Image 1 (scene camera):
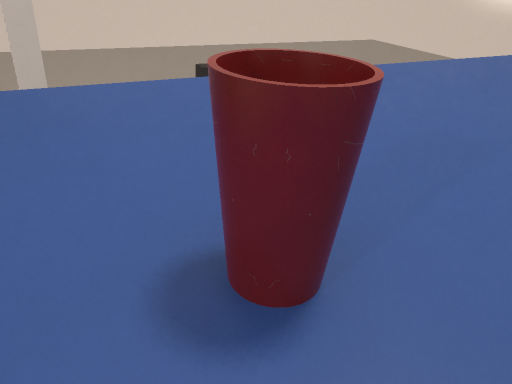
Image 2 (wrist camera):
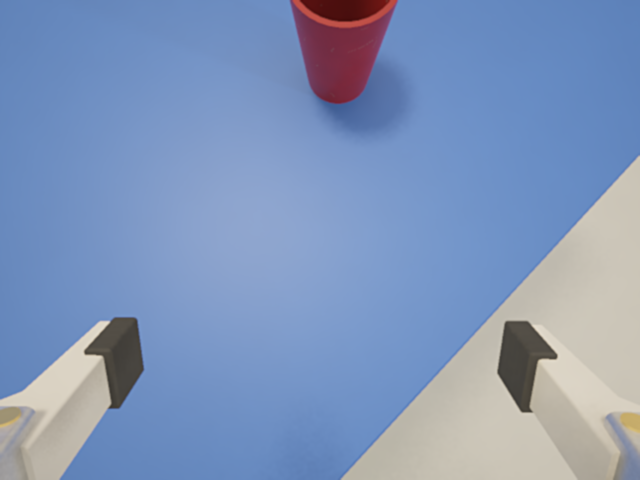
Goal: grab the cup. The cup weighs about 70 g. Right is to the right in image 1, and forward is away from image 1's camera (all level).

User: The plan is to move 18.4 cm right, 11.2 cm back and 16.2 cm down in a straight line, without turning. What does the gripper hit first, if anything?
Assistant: The cup
